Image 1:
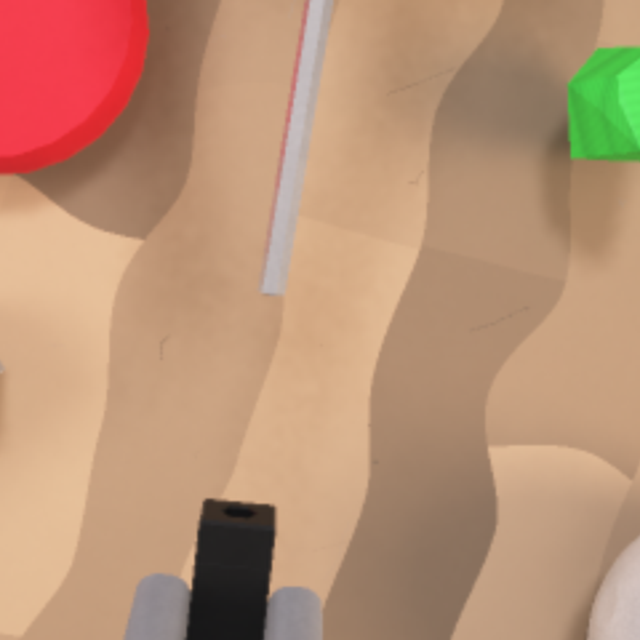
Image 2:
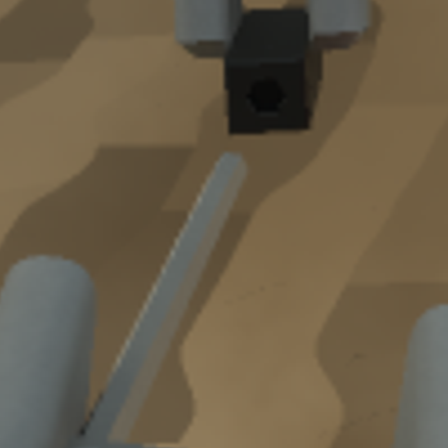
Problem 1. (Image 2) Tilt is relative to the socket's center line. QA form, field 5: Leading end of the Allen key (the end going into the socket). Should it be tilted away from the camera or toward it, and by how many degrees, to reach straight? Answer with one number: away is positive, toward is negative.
1.9°

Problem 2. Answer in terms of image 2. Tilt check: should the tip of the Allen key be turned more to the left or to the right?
left

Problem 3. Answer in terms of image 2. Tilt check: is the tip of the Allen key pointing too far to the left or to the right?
right

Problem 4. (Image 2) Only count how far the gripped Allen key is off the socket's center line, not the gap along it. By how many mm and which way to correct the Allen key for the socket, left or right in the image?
1.0 mm right

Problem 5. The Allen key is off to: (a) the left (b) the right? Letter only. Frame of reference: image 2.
a

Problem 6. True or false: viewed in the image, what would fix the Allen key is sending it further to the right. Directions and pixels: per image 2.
True
